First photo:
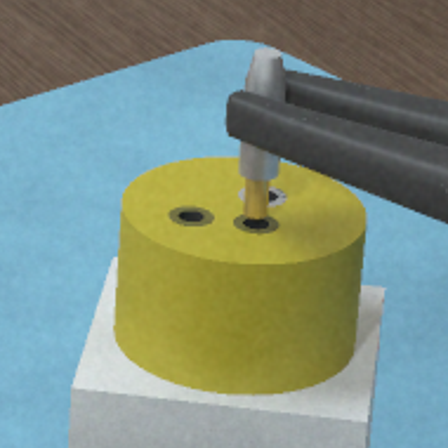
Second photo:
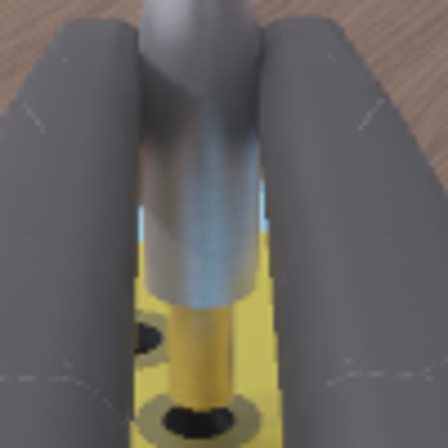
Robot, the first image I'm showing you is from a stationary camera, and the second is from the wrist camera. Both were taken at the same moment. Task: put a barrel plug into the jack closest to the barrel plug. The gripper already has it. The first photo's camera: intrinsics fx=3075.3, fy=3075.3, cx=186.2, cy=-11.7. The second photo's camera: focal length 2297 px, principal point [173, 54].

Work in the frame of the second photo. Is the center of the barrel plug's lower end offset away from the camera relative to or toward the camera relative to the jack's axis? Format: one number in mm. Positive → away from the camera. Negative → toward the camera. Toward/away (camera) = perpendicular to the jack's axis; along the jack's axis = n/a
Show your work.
The second photo: leading end at [201, 400], jack at [198, 420]
The first photo: leading end at [254, 216], jack at [256, 223]
Let g be the gap along the axis, d the offset away from the second photo's camera, and s the offset to the right in the second photo
s ≈ 0.3 mm
In the second photo it looks 1.6 mm out along the axis: 0.85 g + 0.52 d = 1.6
In the first photo it looks -0.5 mm across the axis (right is positive): -0.89 d + 0.46 s = -0.5
Solving: g = 1.4 mm, d = 0.7 mm
Final answer: 0.7
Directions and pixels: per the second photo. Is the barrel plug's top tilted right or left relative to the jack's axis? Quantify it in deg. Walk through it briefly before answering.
Leading end at [201, 400]
30 mm back along its center line: [199, 59]
If it were straight, that would be at [199, 59]
The difference has a component of 0.0 px right
At about 13.12 px/mm, that's 0.0 / 13.12 = 0.0 mm
Its top leans asin(0.0 / 30) = 0° that way
Final answer: 0°
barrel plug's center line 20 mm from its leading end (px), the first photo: [261, 135]
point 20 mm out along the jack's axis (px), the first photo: [262, 142]
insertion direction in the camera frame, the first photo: [-0.06, 0.93, 0.37]
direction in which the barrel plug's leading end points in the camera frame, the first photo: [-0.06, 0.93, 0.37]
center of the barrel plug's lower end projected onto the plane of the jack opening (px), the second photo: [202, 416]
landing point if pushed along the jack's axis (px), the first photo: [254, 222]
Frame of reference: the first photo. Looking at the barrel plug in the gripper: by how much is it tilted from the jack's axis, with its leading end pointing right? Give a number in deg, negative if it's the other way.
0
